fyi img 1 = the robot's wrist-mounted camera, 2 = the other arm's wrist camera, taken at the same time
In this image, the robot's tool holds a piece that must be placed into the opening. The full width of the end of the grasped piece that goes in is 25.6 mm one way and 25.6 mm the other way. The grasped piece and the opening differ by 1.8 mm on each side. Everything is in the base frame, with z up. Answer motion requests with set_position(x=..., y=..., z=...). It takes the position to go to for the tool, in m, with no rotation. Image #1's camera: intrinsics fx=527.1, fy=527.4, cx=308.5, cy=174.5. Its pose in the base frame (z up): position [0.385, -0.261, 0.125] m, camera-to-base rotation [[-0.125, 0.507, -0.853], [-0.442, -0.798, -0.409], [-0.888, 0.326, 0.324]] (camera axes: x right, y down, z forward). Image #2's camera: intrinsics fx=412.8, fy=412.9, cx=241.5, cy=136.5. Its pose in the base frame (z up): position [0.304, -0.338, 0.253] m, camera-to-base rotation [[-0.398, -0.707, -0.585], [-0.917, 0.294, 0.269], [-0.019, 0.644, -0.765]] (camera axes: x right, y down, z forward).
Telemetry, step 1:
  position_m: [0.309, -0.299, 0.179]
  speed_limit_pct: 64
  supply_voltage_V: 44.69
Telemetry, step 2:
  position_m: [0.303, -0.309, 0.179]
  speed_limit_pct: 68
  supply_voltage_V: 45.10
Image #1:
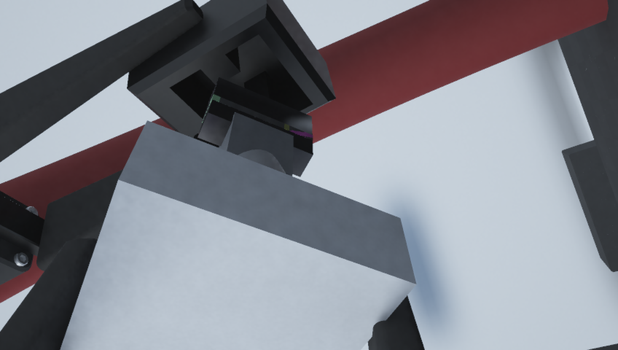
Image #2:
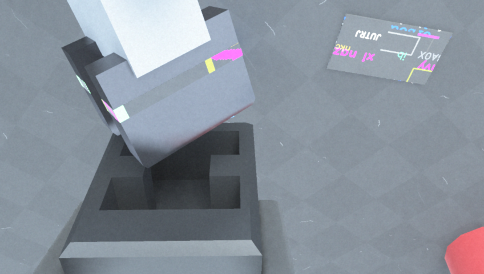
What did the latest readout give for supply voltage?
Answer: 45.10 V
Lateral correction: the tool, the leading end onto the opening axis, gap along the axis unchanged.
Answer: set_position(x=0.303, y=-0.308, z=0.178)
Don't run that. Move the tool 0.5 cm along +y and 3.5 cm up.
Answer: set_position(x=0.303, y=-0.304, z=0.214)
